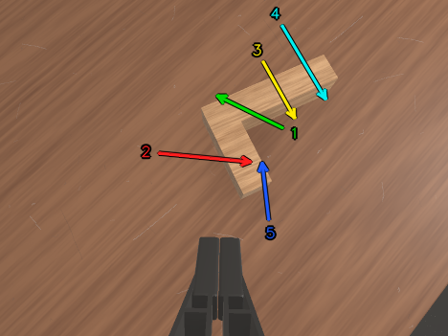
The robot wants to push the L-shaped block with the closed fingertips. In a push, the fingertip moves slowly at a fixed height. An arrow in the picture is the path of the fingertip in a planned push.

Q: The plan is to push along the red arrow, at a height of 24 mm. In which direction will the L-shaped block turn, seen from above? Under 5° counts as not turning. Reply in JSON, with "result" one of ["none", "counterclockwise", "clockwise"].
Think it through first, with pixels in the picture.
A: The push goes from (159, 153) to (249, 161).
In the picture, it goes mostly right.
The center of mass is at (259, 119). Projected to the push's height, it's at (260, 115).
The push's line passes below the center of mass.
Pushing right, below the center of mass, turns it counterclockwise.
Answer: {"result": "counterclockwise"}
